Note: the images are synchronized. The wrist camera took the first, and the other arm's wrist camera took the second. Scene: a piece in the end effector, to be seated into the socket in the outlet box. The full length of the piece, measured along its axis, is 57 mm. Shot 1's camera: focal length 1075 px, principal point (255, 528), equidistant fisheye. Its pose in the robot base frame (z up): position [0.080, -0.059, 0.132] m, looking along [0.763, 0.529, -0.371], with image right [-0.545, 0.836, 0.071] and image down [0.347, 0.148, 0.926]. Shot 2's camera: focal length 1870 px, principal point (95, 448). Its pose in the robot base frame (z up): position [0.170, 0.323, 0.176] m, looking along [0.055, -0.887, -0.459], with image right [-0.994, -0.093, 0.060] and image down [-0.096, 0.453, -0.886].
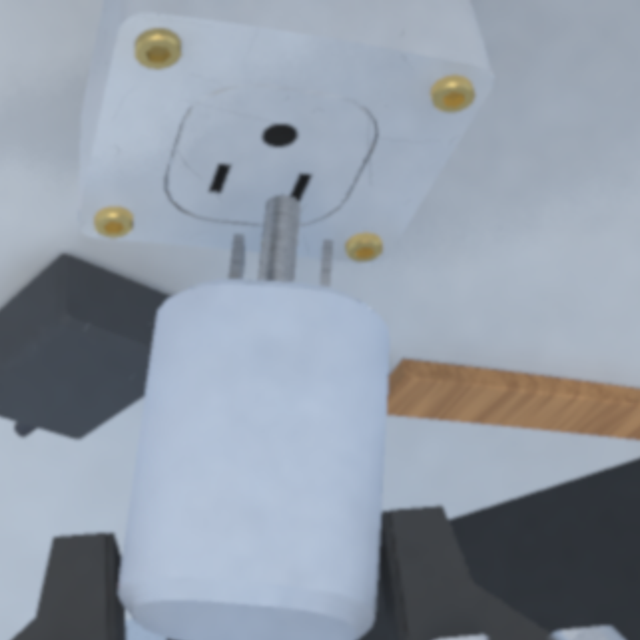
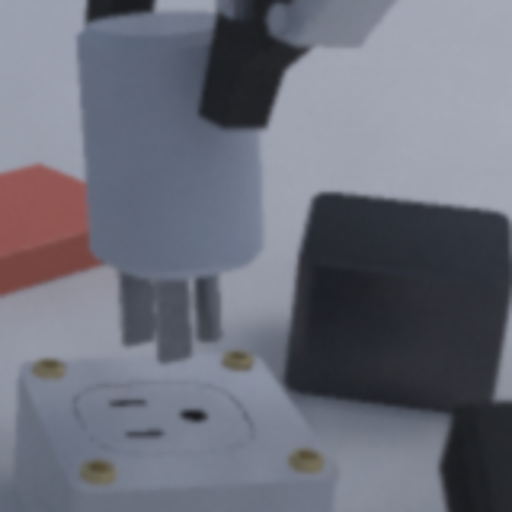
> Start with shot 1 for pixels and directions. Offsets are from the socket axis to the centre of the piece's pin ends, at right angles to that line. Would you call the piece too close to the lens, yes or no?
Yes

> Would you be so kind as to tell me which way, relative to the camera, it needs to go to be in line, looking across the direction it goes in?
Away from the camera

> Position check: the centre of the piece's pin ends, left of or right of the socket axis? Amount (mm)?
right, 1.1 mm

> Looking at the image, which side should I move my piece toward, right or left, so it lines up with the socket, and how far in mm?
Left, 1.1 mm

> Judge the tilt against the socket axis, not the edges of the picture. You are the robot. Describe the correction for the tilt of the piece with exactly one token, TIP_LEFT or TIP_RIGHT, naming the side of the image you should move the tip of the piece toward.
TIP_LEFT

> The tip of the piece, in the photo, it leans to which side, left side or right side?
right

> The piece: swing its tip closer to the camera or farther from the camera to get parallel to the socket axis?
farther

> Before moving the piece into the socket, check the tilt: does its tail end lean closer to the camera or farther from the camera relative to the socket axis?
farther

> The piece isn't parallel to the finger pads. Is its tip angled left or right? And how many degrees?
right, 10°

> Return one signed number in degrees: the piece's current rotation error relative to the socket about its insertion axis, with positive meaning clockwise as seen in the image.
-16
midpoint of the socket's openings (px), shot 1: (269, 161)
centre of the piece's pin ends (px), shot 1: (283, 227)
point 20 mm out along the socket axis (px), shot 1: (280, 268)
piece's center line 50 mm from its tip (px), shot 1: (250, 569)
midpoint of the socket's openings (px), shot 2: (163, 416)
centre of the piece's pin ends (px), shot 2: (181, 346)
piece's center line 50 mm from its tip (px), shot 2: (167, 66)
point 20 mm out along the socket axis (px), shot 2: (172, 316)
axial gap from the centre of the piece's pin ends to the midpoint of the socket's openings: 14.3 mm
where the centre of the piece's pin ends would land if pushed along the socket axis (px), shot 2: (174, 417)
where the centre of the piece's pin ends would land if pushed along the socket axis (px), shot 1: (275, 152)
